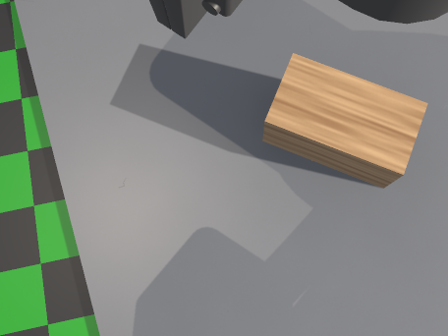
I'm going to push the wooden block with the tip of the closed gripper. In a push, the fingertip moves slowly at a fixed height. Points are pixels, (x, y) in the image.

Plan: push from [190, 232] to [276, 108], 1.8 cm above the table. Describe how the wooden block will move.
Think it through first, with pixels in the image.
In the image, it goes mostly up.
The center of mass is at [340, 123].
The push's line passes left of the center of mass.
Pushing up, left of the center of mass, turns it clockwise.
Answer: It slides, and turns clockwise by about 25° (seen from above).
